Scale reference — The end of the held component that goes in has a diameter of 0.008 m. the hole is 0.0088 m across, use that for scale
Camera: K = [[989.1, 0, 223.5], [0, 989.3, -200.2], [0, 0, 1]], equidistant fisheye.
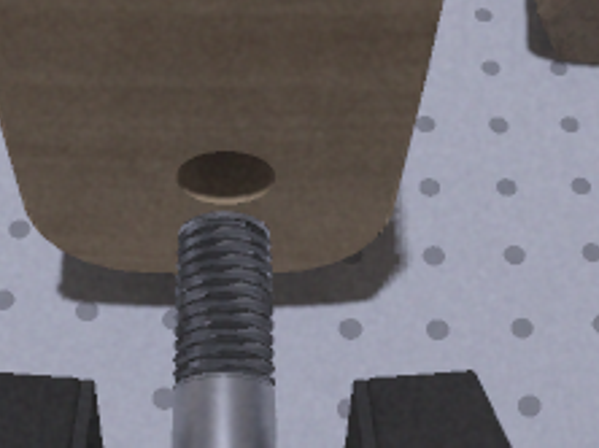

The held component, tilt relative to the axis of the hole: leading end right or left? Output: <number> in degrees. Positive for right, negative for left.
0

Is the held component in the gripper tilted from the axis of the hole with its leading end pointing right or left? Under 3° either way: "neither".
neither

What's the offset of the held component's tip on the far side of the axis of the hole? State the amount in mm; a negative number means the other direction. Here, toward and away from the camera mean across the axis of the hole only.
0
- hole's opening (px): x=225, y=178
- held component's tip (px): x=224, y=232
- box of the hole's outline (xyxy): [176, 151, 275, 203]
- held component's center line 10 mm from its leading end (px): x=224, y=338
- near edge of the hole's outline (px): x=225, y=151
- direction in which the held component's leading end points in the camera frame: [0.00, -0.58, 0.81]
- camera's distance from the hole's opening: 8.9 cm

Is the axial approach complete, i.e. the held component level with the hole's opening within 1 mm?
no
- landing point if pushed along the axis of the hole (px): x=224, y=178
